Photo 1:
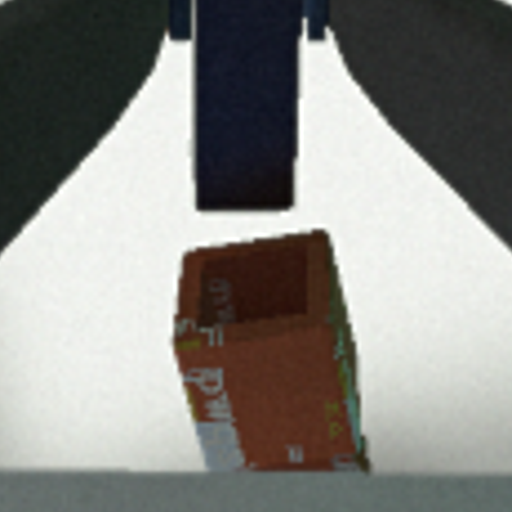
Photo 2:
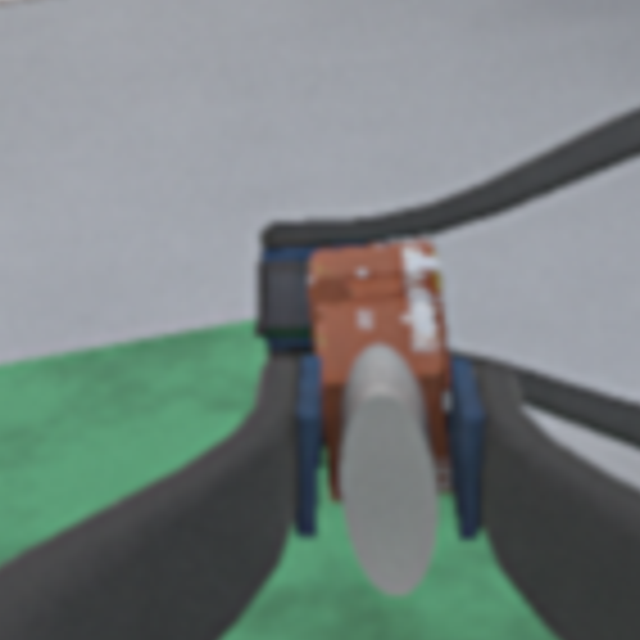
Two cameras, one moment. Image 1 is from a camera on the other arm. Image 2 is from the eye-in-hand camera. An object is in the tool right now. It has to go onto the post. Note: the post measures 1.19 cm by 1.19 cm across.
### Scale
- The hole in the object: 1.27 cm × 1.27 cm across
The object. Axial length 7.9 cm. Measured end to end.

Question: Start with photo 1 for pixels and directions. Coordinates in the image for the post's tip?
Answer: (241, 194)
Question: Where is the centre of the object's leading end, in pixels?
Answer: (252, 285)
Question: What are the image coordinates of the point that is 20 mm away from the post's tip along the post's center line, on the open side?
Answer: (238, 329)
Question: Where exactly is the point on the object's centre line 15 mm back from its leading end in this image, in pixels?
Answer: (279, 389)
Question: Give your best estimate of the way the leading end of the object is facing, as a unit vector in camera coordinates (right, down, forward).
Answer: [-0.22, -0.91, -0.35]
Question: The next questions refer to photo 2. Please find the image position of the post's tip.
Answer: (293, 300)
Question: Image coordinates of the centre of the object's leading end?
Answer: (378, 305)
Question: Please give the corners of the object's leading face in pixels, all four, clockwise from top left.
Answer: (311, 251), (434, 239), (445, 357), (323, 369)
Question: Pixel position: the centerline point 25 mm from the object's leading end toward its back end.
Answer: (381, 351)
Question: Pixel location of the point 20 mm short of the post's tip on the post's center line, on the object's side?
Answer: (286, 302)
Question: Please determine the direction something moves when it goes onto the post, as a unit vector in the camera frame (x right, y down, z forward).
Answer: [0.05, -0.03, 1.00]
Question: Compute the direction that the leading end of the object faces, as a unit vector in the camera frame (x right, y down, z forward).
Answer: [0.04, -0.25, 0.97]
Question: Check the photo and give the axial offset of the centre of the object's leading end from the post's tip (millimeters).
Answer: 3.7
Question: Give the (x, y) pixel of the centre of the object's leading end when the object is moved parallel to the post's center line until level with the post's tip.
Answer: (378, 304)
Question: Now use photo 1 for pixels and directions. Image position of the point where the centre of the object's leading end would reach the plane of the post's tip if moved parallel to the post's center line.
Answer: (253, 258)
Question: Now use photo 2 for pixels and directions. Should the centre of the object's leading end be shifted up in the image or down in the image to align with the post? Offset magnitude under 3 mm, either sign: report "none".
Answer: none
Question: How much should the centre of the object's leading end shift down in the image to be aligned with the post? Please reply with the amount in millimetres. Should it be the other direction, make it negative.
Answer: -0.7
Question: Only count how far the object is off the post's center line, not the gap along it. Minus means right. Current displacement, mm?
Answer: -12.8 mm
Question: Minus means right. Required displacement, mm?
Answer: 12.8 mm
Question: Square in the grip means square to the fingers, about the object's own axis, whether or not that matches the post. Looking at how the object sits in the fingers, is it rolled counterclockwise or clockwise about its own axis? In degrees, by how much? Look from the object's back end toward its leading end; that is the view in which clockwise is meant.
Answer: 6° counterclockwise
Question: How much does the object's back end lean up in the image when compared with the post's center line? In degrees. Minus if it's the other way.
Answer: -13
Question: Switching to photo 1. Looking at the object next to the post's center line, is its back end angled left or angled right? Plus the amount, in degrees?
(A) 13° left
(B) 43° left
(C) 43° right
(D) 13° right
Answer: D
